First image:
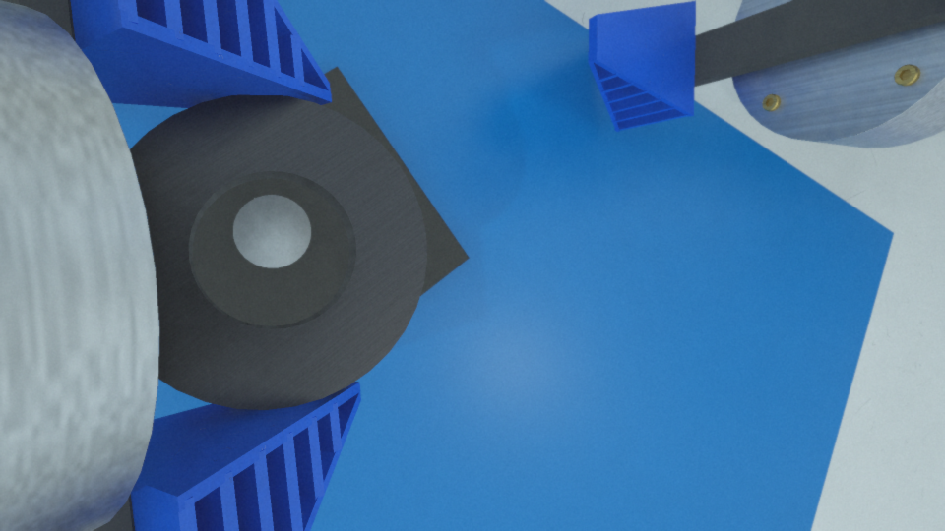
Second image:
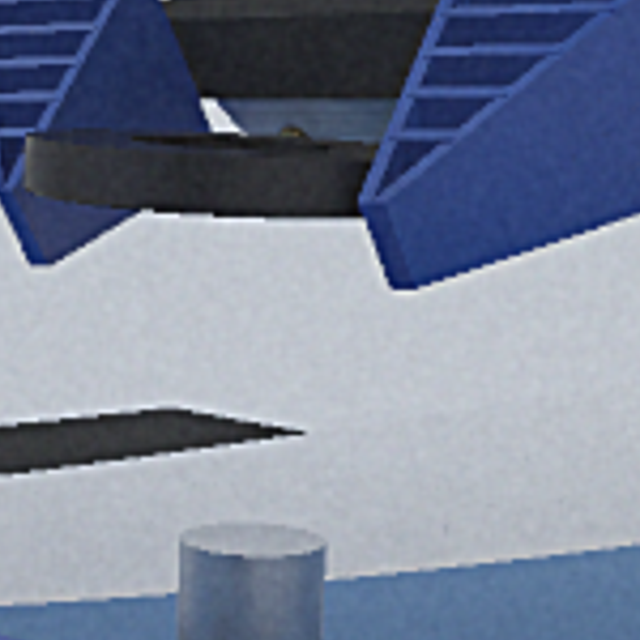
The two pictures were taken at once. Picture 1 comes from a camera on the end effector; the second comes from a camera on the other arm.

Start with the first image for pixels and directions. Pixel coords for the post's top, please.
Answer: [273, 231]

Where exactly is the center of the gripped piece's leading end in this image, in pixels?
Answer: [274, 251]

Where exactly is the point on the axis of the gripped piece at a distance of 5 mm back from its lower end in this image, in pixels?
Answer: [276, 250]

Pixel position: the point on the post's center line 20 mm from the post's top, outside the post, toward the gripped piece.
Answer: [273, 227]

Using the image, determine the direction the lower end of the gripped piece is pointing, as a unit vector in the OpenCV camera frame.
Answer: [-0.38, 0.05, 0.92]

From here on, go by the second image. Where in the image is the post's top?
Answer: [252, 538]

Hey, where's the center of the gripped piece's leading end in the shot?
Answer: [230, 197]

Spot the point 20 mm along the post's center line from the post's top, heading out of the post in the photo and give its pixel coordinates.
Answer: [257, 389]

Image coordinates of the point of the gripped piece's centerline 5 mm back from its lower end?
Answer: [231, 159]

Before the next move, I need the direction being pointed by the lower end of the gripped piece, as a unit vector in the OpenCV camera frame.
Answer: [-0.05, 1.00, 0.02]

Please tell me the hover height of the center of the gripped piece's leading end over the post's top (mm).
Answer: 44.7 mm

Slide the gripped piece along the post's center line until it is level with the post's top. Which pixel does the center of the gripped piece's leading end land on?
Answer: [218, 531]

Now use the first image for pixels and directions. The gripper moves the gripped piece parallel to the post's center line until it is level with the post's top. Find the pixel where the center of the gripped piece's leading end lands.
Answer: [273, 254]

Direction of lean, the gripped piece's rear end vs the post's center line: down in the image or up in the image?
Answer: up

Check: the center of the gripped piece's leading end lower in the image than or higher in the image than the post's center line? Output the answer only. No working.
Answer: lower
